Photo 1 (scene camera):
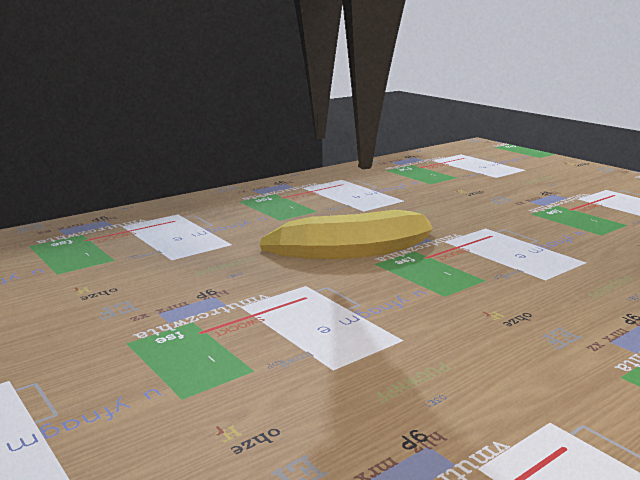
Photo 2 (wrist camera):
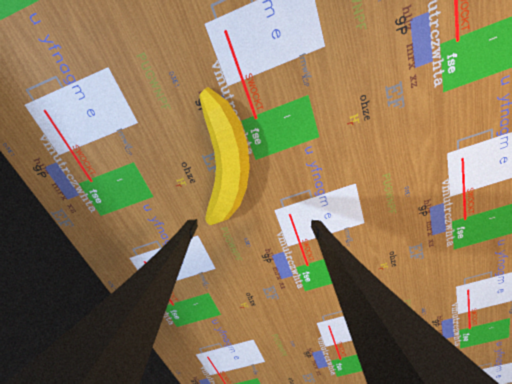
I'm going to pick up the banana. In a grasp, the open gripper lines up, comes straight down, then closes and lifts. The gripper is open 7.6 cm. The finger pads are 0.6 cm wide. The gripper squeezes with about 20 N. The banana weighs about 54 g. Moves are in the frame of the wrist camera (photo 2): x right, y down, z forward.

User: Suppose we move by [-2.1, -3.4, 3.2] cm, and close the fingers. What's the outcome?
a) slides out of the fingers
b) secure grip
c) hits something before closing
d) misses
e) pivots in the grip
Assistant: d
